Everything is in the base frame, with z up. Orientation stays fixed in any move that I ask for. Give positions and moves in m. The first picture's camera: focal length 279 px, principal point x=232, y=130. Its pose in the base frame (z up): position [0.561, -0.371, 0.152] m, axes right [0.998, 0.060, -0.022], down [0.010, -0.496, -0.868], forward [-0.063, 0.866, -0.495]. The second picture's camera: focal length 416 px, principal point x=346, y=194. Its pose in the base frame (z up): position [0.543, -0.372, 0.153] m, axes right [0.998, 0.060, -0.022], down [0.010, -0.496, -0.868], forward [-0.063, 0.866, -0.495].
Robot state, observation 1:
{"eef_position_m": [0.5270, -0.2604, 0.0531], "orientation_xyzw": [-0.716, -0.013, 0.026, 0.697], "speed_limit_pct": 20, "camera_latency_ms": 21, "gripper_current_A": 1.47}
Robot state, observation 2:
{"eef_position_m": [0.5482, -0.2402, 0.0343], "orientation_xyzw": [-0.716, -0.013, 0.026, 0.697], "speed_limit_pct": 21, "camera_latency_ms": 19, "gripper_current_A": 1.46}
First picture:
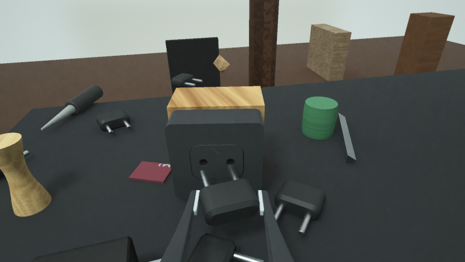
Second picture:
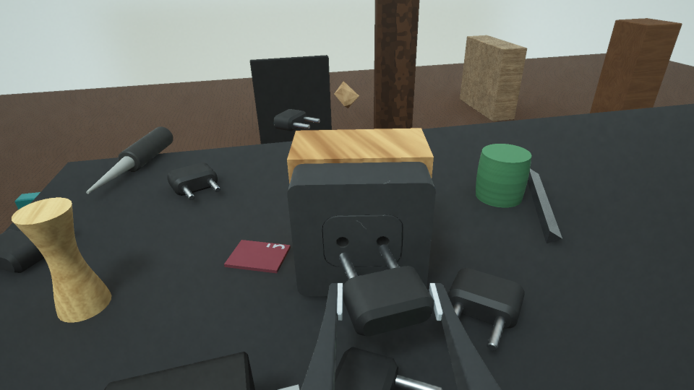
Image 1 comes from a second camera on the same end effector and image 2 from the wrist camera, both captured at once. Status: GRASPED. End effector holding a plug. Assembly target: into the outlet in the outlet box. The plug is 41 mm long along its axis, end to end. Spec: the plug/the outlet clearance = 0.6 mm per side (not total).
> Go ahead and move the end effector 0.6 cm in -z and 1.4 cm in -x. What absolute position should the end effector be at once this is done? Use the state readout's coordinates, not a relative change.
[0.5342, -0.2402, 0.0283]

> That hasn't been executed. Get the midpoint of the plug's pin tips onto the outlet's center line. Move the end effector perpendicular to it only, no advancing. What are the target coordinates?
[0.5482, -0.2402, 0.0342]
